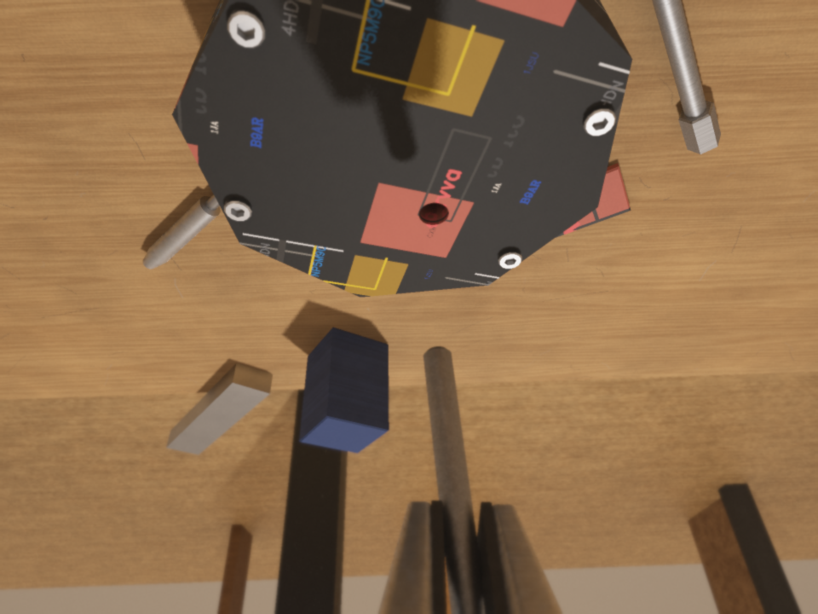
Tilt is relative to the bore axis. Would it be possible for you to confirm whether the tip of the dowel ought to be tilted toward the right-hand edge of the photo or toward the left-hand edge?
It ought to be tilted toward the right-hand edge.
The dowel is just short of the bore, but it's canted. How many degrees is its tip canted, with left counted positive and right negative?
+2°
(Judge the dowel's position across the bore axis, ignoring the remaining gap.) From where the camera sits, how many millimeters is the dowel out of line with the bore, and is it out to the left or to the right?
1.8 mm, to the left
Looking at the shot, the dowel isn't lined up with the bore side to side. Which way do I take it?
Right
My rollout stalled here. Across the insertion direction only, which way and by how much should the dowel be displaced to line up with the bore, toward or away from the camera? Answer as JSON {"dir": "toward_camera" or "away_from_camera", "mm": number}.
{"dir": "toward_camera", "mm": 2.7}
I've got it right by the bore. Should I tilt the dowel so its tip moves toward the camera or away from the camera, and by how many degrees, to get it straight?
Tip away from the camera, 7°
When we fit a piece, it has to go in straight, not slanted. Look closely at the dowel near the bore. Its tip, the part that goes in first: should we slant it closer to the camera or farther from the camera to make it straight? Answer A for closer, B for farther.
B
